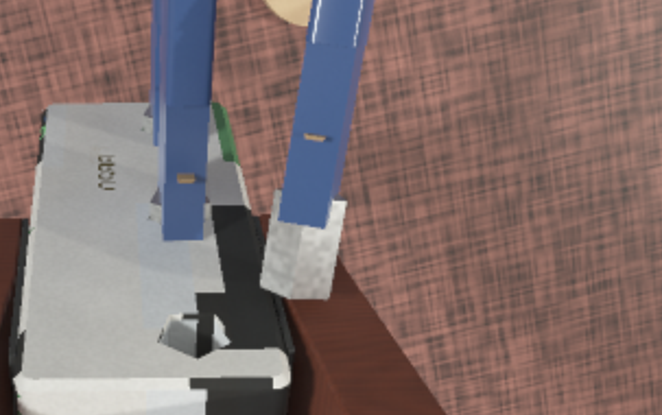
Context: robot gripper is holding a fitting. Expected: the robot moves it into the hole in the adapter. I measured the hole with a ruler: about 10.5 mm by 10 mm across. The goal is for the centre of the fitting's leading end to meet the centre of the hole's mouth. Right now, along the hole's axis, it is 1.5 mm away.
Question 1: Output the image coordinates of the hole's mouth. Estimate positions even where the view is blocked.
(194,333)
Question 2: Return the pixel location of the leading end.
(295,290)
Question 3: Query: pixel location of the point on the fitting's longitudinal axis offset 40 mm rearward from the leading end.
(344,4)
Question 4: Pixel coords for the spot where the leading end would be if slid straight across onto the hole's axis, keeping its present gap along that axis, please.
(195,325)
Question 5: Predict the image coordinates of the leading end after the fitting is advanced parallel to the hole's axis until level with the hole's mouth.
(294,298)
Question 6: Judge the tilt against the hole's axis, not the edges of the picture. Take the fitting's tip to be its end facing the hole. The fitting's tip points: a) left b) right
a
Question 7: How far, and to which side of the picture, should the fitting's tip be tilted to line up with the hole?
4° to the right
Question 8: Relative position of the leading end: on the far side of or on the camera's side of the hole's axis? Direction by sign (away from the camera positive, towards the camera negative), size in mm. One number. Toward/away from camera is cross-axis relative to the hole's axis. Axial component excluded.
10.2
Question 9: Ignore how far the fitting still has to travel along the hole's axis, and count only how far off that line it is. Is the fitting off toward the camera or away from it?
away
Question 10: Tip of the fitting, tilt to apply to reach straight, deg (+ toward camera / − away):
-20°
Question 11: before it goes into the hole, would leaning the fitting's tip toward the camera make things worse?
yes
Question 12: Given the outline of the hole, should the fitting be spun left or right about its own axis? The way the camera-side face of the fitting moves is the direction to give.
Right
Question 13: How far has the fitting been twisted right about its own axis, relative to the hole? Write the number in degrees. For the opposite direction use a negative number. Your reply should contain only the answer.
-19
